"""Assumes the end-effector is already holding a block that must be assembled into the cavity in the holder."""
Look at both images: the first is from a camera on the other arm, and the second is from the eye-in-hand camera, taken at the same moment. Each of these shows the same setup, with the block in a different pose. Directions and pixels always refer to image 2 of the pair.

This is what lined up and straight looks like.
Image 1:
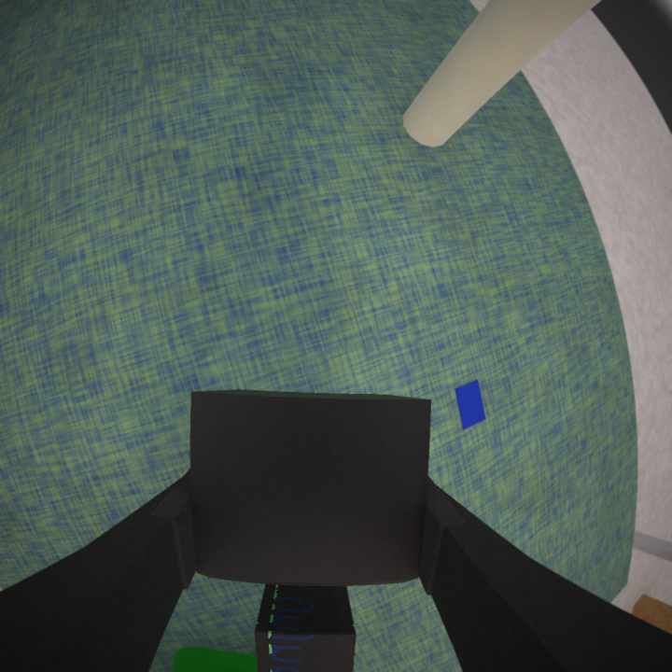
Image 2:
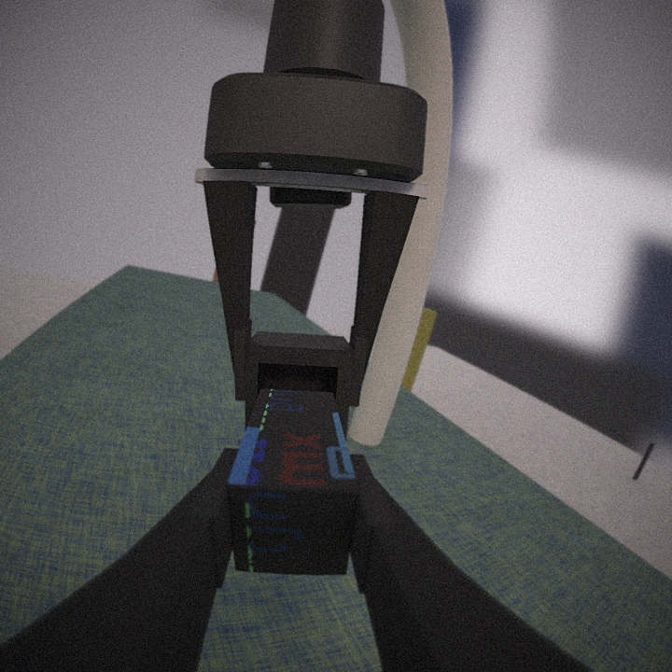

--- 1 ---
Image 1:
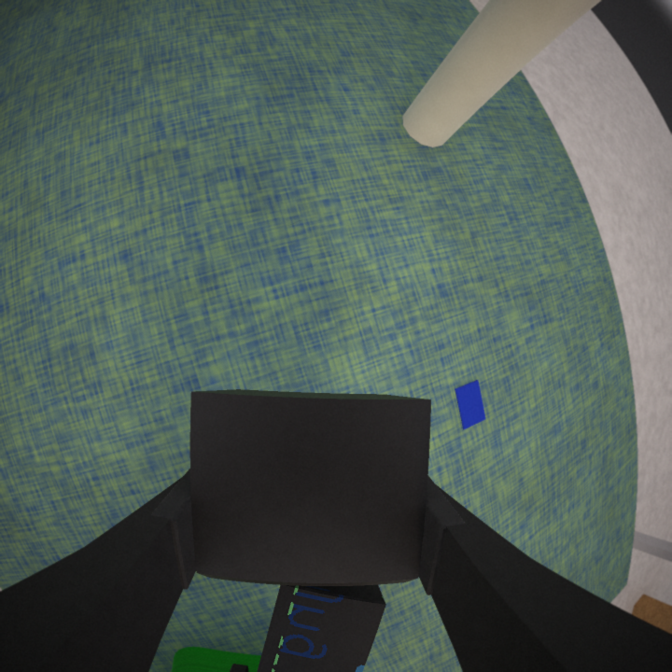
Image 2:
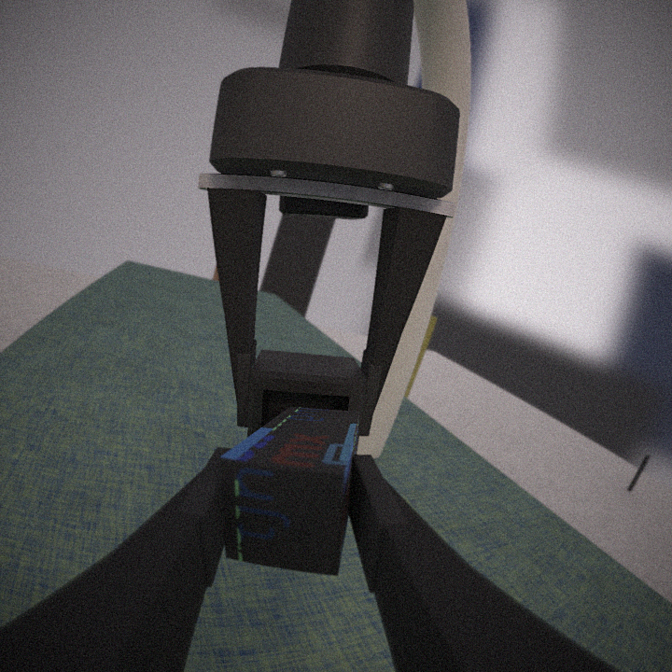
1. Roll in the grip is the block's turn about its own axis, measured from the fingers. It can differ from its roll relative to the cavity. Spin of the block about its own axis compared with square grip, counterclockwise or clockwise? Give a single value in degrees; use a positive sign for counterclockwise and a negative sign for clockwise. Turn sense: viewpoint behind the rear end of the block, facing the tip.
1
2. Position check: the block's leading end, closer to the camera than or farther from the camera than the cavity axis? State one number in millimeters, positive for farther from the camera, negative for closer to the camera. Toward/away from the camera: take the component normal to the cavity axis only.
0.0
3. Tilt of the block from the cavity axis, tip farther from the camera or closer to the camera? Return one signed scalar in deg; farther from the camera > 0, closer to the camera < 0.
11
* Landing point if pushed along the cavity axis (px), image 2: (321, 431)

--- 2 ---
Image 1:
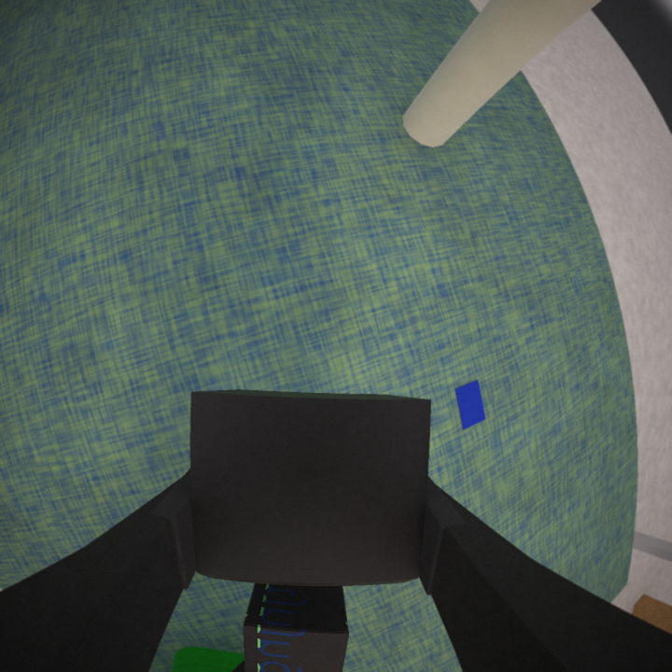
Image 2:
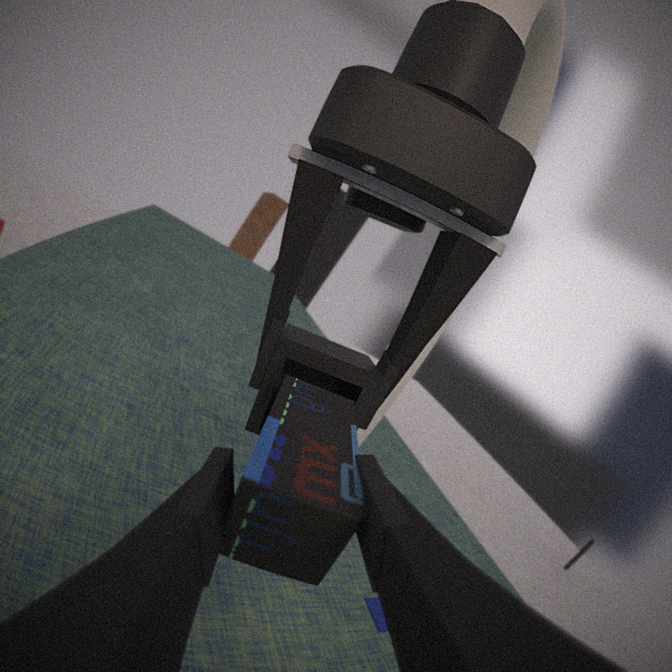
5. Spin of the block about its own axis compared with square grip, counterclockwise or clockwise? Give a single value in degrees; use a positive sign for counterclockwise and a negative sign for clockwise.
-18
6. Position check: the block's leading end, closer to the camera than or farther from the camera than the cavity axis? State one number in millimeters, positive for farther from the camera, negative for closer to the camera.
-3.5
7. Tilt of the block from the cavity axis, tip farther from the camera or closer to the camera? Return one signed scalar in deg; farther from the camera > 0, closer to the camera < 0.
-3
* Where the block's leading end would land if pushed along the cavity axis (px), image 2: (308, 401)
